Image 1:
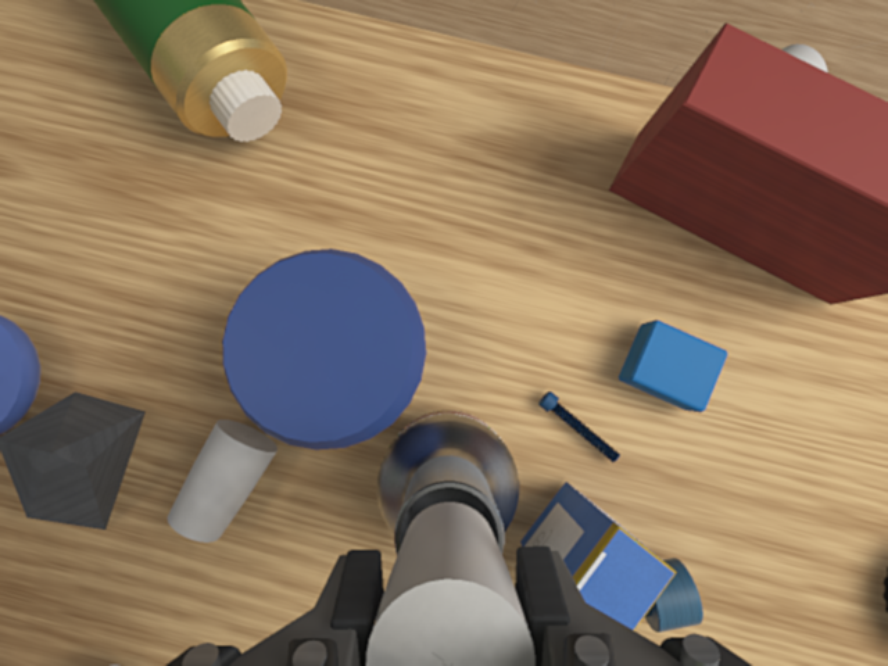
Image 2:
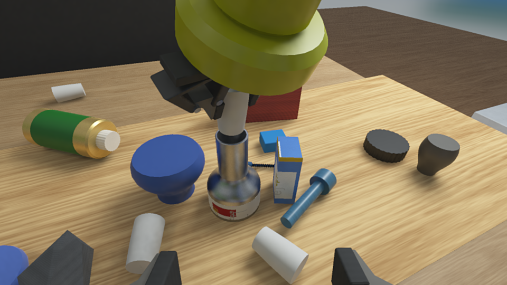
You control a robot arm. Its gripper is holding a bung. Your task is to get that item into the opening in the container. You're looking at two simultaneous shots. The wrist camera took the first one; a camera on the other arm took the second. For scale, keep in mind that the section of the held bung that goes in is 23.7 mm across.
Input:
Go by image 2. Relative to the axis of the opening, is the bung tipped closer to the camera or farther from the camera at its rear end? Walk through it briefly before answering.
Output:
Tip at [231, 126]
30 mm back along its center line: [231, 94]
If it were straight, that would be at [229, 92]
The difference has a component of 1.7 px closer to the camera
At about 0.65 px/mm, that's 1.7 / 0.65 = 2.6 mm
Its rear end leans asin(2.6 / 30) = 5° that way, so its tip points farther from the camera
Answer: closer
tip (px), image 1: [449, 547]
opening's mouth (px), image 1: [449, 537]
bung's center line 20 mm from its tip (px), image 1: [449, 594]
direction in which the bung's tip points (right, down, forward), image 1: [0.01, -0.01, 1.00]
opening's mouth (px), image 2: [231, 134]
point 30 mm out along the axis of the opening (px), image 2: [230, 101]
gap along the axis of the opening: 7.3 mm
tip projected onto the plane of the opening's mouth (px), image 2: [231, 134]
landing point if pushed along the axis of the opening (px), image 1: [449, 537]
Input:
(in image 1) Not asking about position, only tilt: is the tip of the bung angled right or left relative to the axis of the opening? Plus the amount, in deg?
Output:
0°
